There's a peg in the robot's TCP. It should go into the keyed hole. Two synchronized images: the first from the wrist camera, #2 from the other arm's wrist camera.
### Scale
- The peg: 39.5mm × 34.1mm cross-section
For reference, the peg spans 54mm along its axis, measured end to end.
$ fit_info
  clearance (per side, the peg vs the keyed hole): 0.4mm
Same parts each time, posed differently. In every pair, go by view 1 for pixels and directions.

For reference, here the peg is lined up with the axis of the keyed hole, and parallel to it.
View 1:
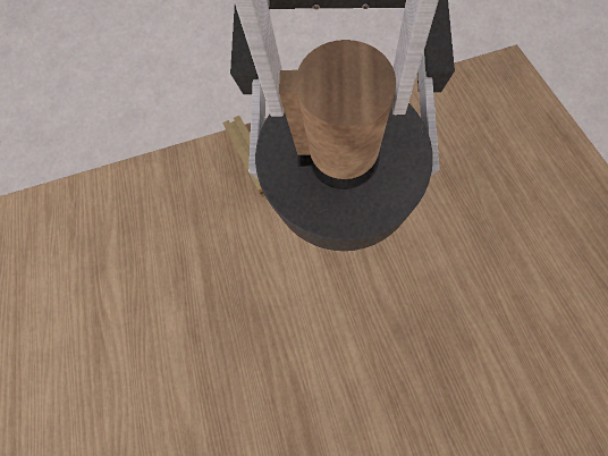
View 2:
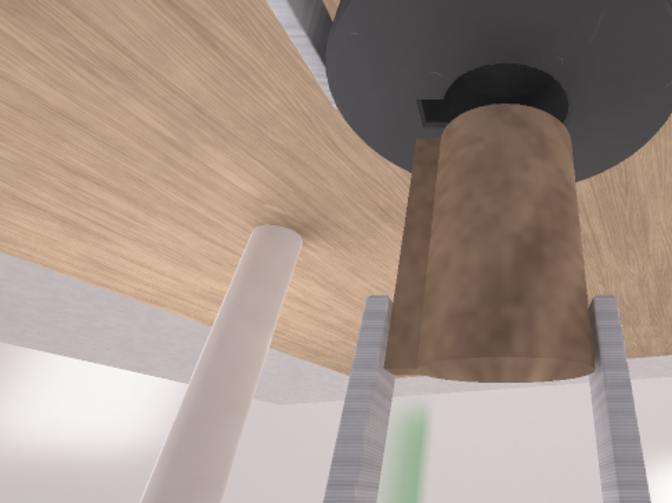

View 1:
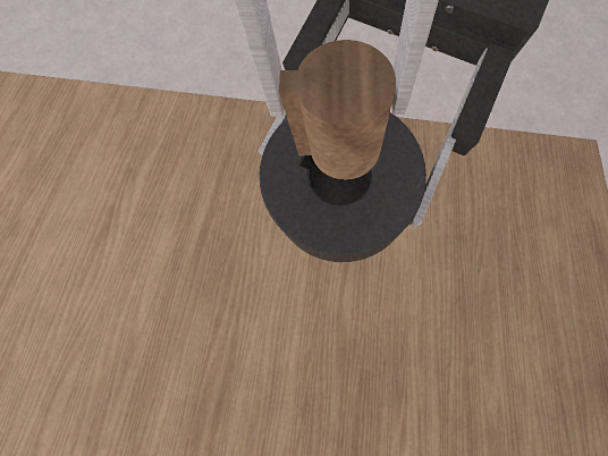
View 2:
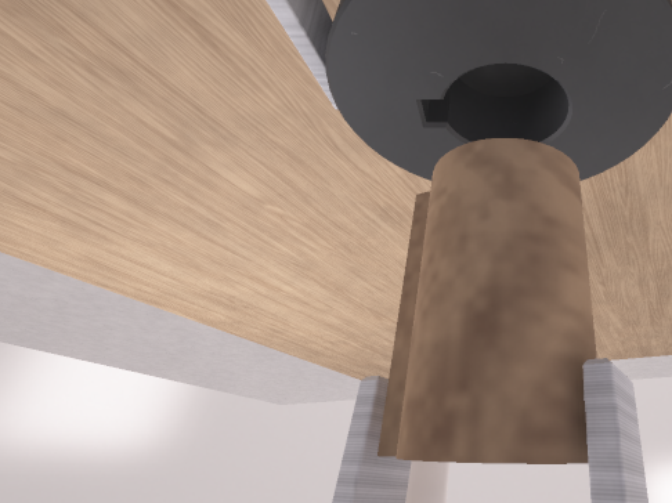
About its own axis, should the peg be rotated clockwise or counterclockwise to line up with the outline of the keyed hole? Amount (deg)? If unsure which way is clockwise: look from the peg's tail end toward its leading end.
clockwise, 26°

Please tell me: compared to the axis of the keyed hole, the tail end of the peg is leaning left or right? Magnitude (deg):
left, 1°
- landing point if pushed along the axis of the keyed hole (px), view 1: (344, 165)

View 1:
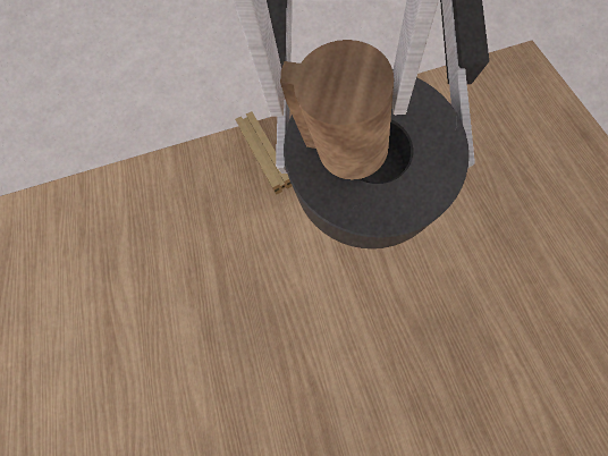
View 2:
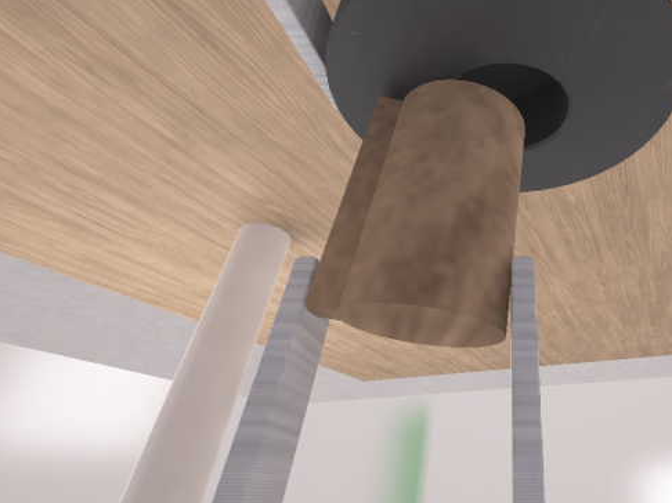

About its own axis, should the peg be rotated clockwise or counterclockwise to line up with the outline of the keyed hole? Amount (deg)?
counterclockwise, 14°

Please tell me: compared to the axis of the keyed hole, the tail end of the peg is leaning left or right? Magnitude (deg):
left, 5°
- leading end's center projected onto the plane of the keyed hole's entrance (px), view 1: (352, 149)

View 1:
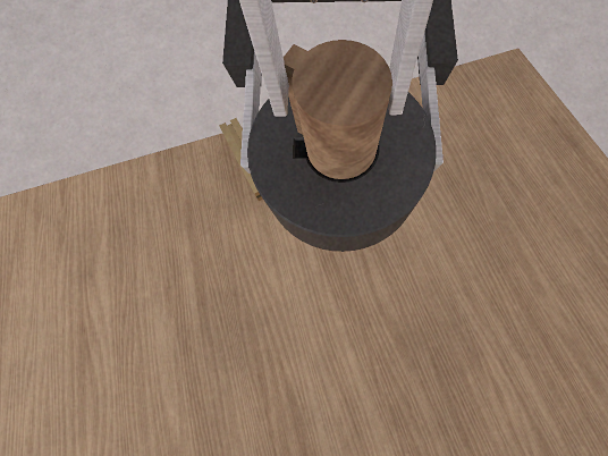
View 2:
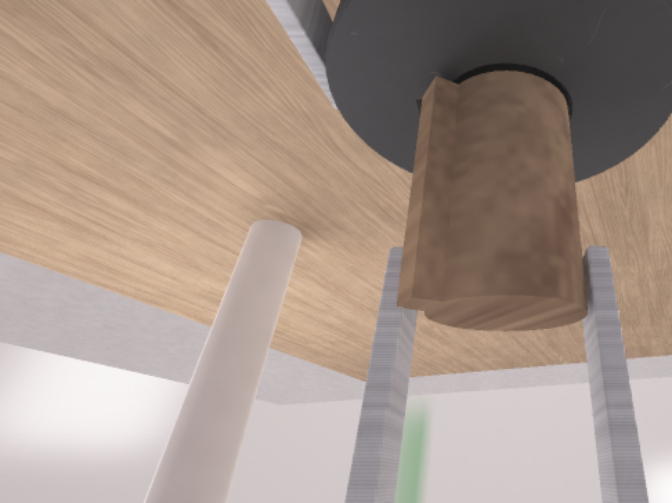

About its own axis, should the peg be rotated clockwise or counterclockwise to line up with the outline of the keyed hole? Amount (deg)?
counterclockwise, 31°

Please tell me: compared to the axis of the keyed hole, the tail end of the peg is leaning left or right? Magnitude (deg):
0°
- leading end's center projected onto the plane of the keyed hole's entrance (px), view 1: (341, 146)

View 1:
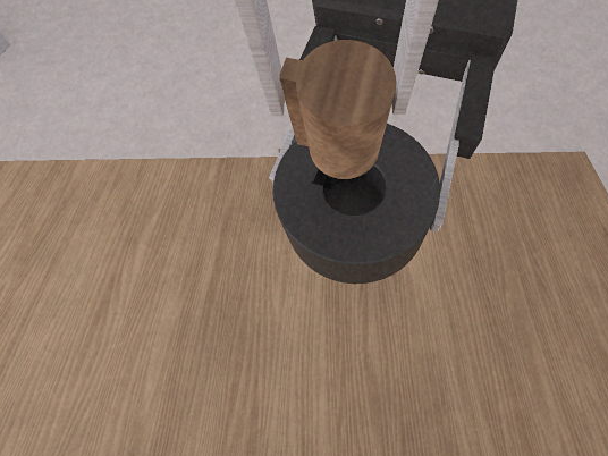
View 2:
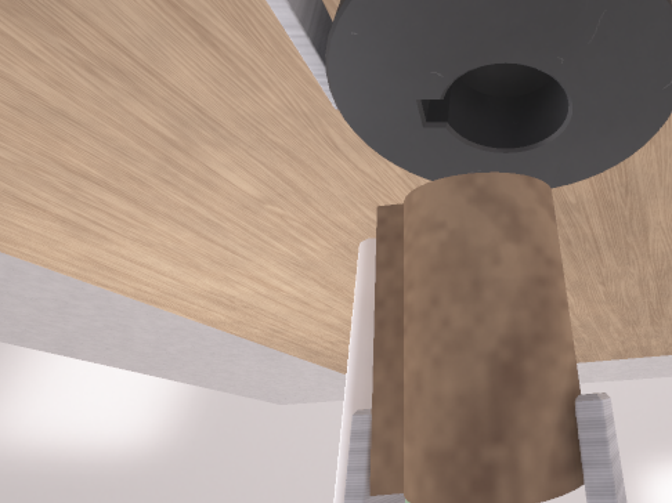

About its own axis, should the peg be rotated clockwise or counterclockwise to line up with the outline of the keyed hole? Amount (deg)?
clockwise, 4°

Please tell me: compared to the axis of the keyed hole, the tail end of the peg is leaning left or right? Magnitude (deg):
right, 2°
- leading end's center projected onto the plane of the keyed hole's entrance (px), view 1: (345, 177)

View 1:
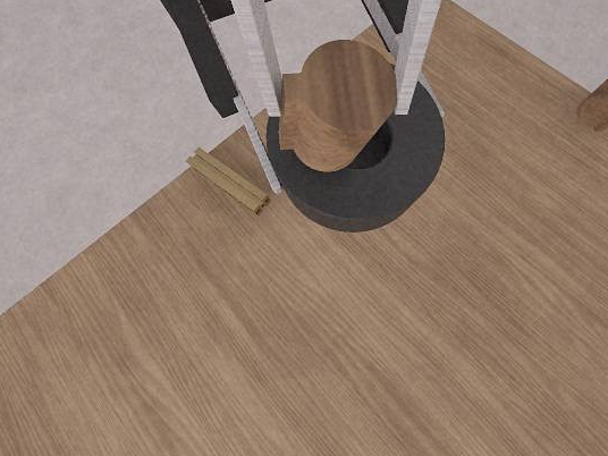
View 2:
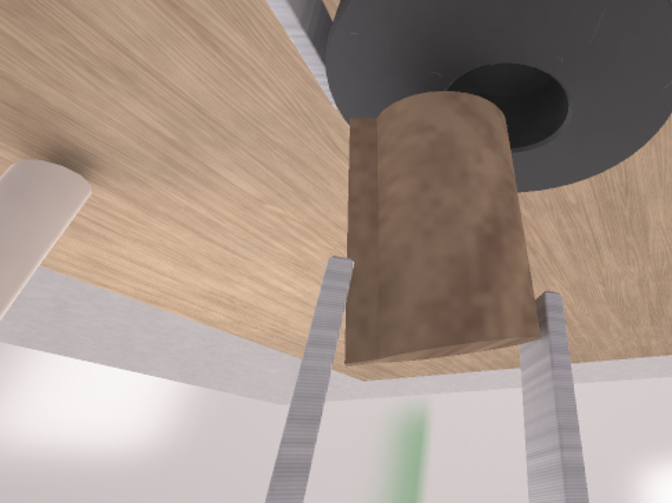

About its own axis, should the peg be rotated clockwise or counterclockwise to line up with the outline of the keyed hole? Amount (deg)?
counterclockwise, 17°

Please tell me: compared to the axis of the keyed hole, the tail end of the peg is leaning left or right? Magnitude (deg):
right, 11°
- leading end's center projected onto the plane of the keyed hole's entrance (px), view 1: (326, 144)
